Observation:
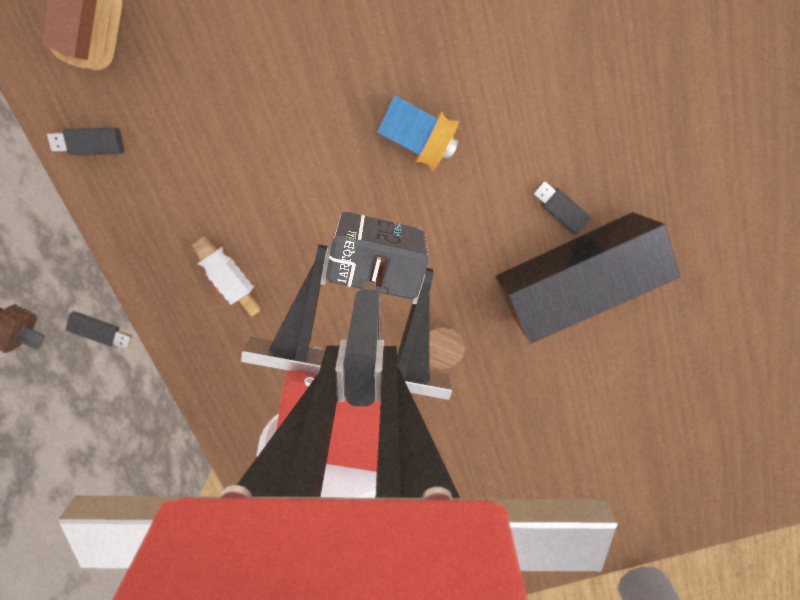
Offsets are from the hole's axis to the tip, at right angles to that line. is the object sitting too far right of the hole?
no
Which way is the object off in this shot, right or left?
It's off to the left.
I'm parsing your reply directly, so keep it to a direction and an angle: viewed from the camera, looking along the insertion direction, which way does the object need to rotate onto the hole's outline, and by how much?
clockwise 13.3°
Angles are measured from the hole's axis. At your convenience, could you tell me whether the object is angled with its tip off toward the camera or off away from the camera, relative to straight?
Away
